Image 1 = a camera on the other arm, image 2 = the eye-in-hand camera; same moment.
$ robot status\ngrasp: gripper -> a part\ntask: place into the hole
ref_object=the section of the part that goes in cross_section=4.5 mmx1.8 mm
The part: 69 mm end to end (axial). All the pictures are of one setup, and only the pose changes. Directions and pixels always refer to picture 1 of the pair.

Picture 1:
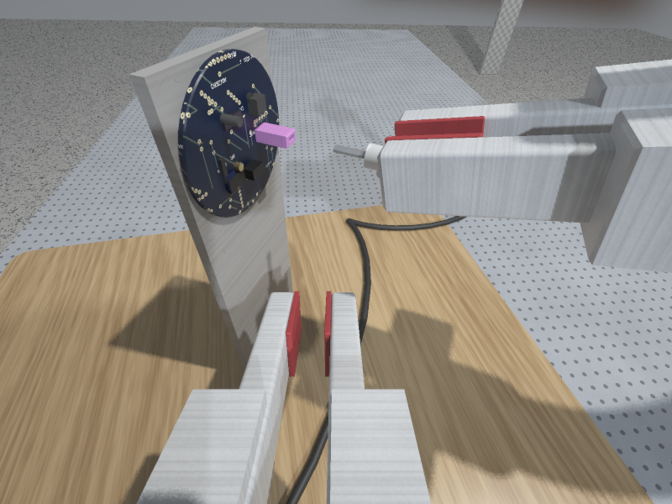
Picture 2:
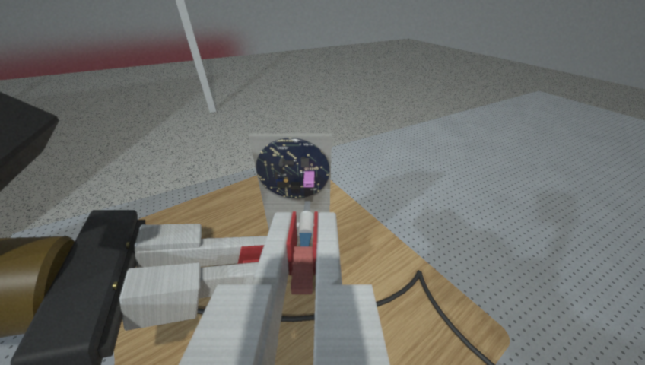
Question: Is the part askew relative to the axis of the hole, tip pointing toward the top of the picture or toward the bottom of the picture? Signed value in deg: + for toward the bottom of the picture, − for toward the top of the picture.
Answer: 0
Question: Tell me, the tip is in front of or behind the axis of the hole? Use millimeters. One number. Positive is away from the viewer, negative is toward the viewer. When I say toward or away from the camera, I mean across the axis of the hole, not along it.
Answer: 0.0
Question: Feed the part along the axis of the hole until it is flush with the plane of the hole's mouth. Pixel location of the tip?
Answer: [291, 138]

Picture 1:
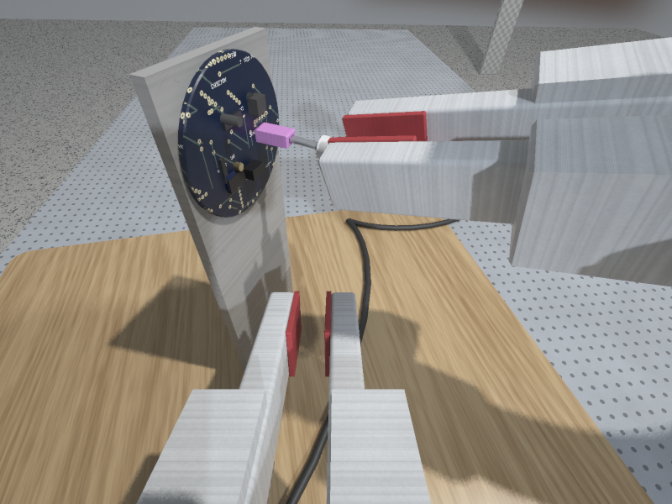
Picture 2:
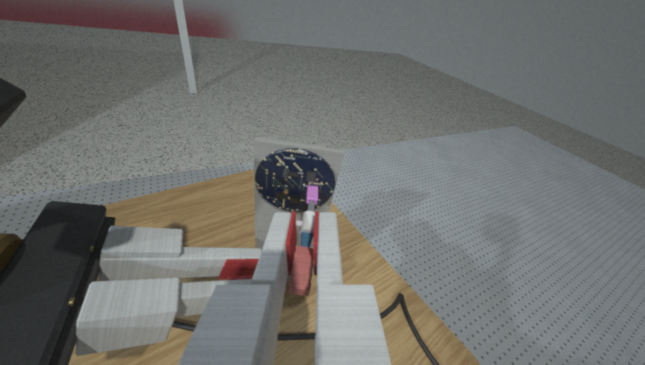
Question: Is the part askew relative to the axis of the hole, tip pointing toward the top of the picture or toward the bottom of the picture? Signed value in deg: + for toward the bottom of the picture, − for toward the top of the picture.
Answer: -3
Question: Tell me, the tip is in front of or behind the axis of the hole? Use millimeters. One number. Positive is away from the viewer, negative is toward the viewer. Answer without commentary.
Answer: -0.1
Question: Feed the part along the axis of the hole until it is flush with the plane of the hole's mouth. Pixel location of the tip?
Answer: [291, 138]

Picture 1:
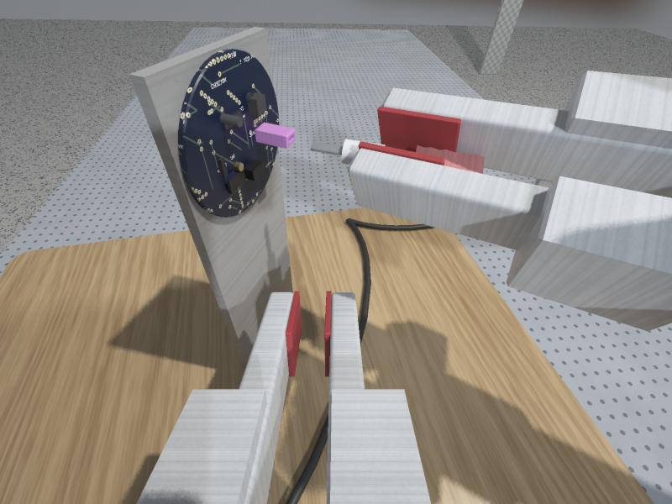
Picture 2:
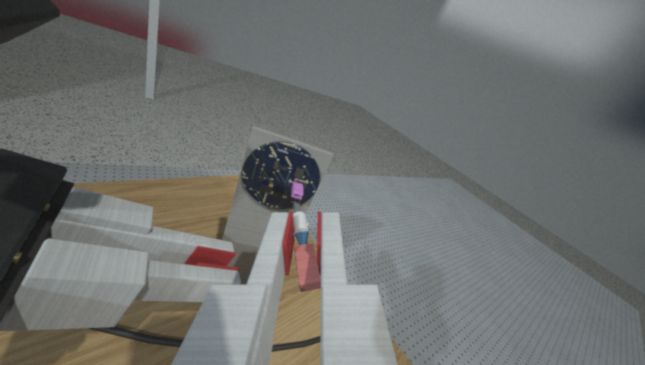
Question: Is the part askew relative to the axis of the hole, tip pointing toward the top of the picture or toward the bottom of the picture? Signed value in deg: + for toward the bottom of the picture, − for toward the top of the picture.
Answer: 3
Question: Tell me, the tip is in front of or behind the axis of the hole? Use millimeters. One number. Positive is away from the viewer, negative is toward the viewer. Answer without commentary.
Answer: 0.7
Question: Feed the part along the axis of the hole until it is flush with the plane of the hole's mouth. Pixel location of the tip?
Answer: [291, 141]
